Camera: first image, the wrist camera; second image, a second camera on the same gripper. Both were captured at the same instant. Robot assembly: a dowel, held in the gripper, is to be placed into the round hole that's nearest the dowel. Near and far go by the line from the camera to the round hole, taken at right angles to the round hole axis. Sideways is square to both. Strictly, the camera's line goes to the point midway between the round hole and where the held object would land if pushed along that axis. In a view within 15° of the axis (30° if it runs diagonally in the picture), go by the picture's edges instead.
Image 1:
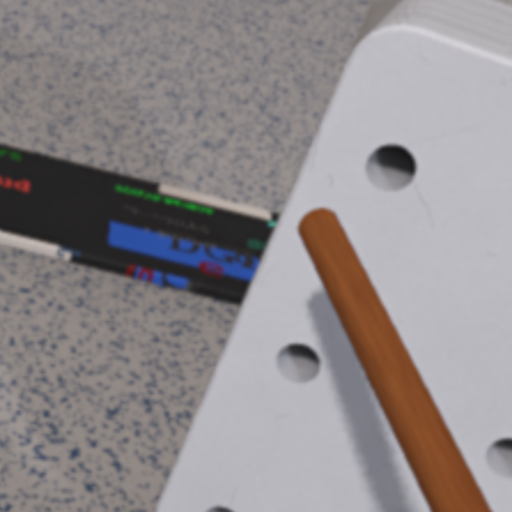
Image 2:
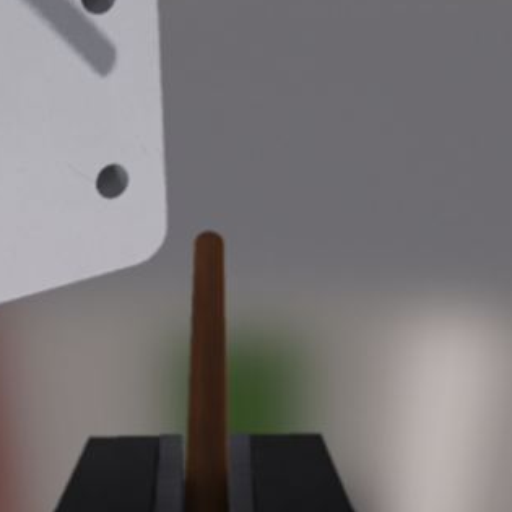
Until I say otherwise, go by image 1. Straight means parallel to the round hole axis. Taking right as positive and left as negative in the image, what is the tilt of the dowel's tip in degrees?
-30°
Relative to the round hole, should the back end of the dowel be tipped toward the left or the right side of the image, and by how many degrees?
Toward the left side, 30 degrees
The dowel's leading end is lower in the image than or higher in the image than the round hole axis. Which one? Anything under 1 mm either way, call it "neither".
Higher
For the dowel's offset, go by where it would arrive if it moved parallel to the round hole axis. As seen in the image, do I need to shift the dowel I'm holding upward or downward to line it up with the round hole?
downward
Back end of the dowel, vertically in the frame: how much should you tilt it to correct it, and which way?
7°, up
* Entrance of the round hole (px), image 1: [390, 168]
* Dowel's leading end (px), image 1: [317, 223]
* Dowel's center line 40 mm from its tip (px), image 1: [442, 474]
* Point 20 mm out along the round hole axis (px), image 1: [346, 228]
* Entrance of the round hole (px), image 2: [112, 181]
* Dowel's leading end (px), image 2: [209, 243]
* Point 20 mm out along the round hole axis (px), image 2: [177, 229]
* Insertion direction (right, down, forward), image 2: [-0.51, -0.47, 0.72]
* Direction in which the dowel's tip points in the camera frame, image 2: [0.01, -0.54, 0.84]
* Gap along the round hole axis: 24 mm
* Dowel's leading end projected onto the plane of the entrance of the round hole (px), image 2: [127, 184]
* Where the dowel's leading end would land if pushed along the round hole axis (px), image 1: [373, 151]
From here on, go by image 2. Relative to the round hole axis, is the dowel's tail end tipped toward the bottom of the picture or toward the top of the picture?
Down
